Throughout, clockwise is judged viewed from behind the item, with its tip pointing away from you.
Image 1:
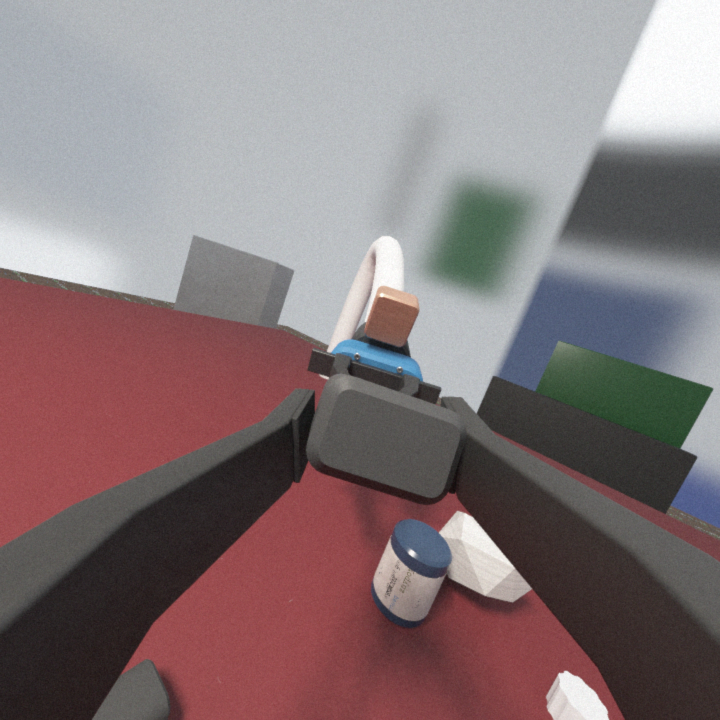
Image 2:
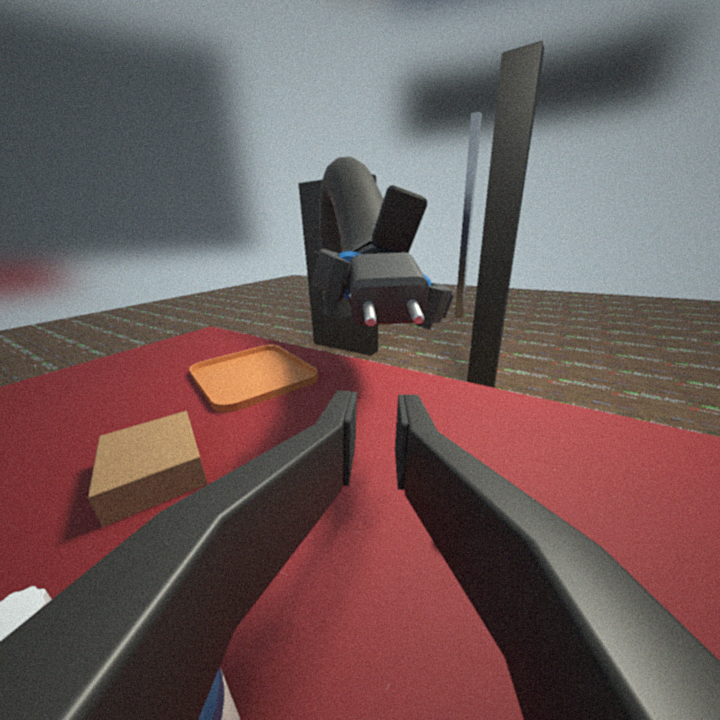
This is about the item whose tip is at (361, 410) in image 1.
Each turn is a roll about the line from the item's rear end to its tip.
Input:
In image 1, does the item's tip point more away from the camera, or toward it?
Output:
Away
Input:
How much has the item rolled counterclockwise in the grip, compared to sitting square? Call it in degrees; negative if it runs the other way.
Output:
-16
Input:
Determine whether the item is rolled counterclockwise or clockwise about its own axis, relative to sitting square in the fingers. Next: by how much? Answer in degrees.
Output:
16 deg clockwise
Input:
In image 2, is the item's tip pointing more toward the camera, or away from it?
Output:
Toward
